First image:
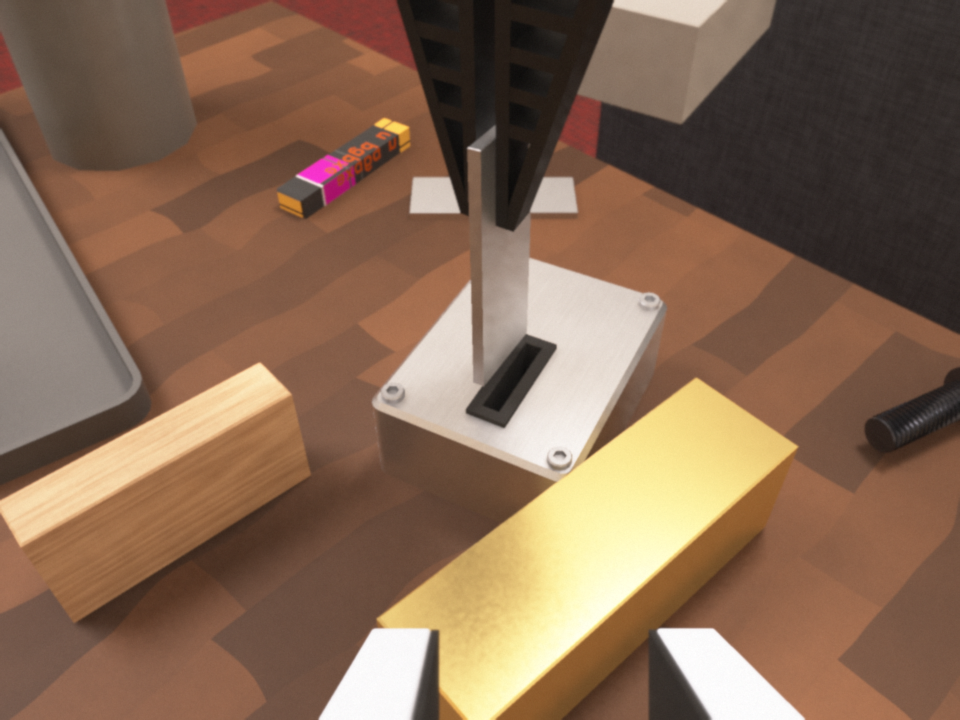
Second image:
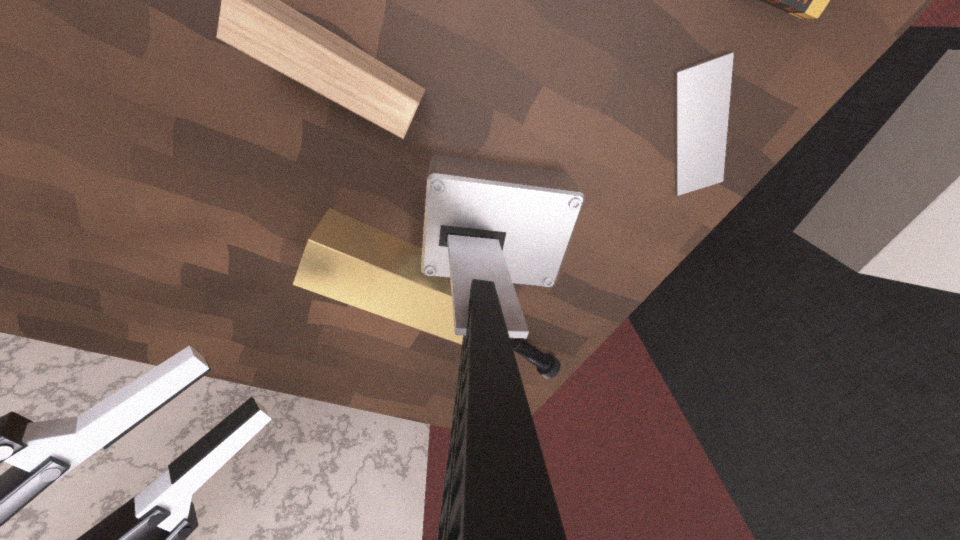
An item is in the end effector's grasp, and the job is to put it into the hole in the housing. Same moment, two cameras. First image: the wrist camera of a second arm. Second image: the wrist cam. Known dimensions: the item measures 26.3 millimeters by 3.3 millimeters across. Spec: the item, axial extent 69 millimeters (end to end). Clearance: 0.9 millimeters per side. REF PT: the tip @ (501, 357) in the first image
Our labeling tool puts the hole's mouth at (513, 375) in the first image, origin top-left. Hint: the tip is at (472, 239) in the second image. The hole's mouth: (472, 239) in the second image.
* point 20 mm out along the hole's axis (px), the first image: (514, 323)
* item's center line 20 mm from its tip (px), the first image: (501, 299)
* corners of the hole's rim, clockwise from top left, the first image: (526, 342), (541, 347), (499, 411), (482, 405)
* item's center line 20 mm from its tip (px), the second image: (477, 260)
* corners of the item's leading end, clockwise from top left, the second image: (448, 234), (498, 239), (497, 244), (447, 240)
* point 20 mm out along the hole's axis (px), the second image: (473, 260)
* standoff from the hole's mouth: 6 mm
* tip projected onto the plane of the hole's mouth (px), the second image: (472, 233)
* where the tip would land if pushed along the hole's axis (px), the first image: (500, 372)
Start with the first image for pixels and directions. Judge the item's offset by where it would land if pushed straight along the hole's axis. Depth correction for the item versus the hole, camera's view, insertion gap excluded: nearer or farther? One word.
nearer
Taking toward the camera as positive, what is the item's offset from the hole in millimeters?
-1 mm
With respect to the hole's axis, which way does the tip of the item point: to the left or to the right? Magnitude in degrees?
1 degree right
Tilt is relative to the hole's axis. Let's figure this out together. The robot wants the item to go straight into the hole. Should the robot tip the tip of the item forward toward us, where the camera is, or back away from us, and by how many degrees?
Back away from us, 4 degrees.
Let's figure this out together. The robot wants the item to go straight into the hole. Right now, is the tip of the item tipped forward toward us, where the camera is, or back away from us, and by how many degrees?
Forward toward us, 4 degrees.
